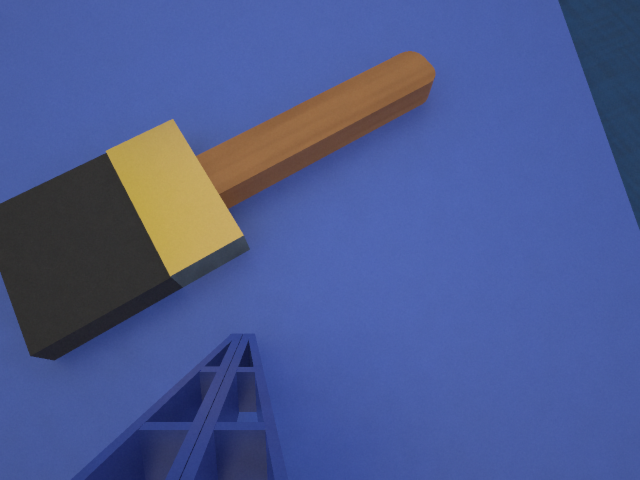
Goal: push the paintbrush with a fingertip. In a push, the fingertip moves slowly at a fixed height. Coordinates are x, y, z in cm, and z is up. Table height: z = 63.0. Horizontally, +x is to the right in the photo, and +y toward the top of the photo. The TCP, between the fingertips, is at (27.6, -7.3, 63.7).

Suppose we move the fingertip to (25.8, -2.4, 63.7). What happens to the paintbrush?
It slides along with almost no turn.
